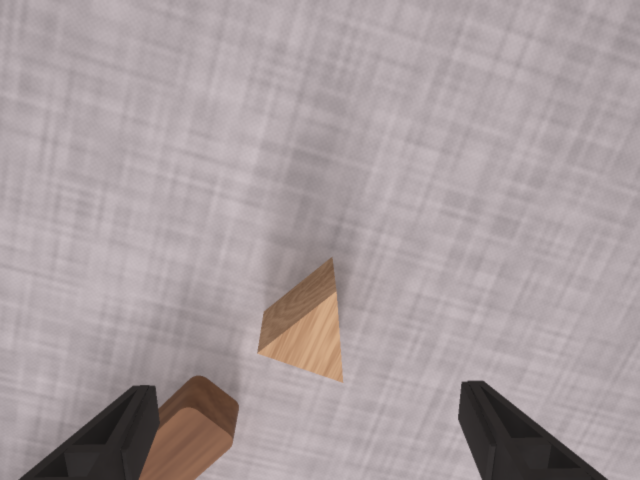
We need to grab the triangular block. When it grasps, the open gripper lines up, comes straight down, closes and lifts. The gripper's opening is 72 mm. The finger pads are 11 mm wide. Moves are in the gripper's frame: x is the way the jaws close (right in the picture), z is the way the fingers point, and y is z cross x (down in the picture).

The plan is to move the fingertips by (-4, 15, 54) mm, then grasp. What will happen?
It's held firmly, and lifts cleanly.
